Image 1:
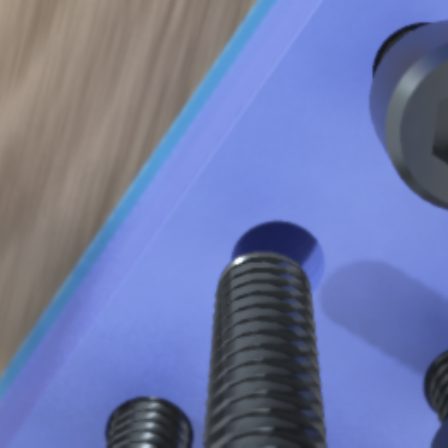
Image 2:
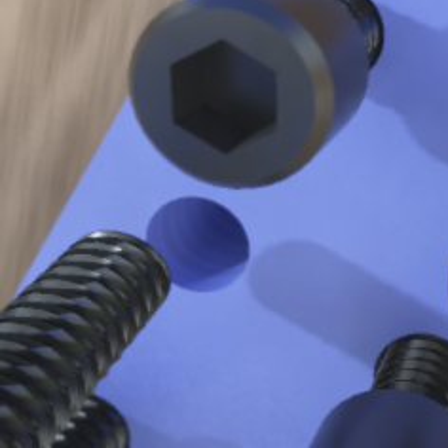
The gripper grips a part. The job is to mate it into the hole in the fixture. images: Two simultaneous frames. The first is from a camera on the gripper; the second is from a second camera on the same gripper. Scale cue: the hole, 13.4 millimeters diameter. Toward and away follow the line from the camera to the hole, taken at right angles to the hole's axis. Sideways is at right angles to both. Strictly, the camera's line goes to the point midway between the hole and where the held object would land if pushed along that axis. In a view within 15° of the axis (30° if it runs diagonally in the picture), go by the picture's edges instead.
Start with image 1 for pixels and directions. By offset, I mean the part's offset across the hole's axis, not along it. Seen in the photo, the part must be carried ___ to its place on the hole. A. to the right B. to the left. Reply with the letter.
A

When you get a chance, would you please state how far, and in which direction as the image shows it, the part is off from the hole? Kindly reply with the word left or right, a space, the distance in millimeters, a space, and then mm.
left 2.0 mm

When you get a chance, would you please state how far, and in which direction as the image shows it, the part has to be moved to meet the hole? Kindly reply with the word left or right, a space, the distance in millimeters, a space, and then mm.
right 2.0 mm

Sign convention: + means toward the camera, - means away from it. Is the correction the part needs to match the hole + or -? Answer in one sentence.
The correction is -.

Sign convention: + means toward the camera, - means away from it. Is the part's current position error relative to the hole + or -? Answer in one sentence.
The error is +.

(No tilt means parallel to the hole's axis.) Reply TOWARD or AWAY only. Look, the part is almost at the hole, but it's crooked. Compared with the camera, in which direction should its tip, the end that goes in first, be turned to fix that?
AWAY

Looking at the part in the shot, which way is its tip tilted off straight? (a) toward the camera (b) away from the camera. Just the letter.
a

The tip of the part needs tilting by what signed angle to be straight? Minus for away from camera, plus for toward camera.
-8.8°
